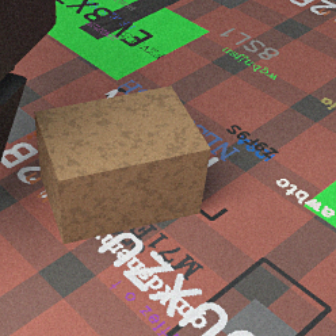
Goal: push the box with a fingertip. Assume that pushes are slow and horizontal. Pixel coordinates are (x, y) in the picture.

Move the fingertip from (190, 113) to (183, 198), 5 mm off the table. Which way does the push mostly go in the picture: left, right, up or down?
down

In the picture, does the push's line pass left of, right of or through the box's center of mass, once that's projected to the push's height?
Right of it

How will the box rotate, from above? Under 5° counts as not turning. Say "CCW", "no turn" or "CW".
CW
